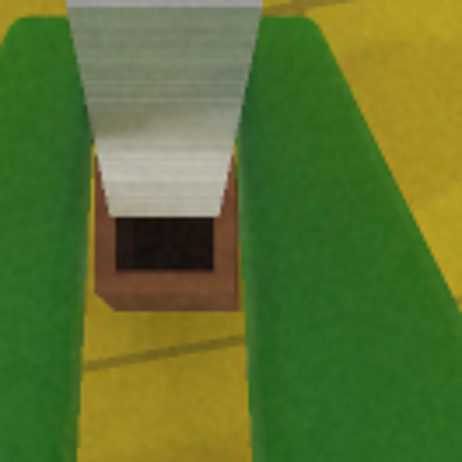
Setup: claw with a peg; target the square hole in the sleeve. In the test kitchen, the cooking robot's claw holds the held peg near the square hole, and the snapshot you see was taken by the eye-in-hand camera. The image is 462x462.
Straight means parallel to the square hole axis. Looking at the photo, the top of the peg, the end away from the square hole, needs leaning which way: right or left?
left

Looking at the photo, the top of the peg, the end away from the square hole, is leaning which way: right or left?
right

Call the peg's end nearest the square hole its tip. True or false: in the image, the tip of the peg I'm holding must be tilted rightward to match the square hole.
True

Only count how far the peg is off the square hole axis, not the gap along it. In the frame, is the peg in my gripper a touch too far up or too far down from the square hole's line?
up

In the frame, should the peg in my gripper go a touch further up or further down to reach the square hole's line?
down

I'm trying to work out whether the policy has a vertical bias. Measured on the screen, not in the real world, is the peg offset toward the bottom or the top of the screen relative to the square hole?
Top

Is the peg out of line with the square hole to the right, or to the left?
right

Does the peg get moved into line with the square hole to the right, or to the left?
left

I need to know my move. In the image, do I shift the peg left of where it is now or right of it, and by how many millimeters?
Left of it, 1.7 mm
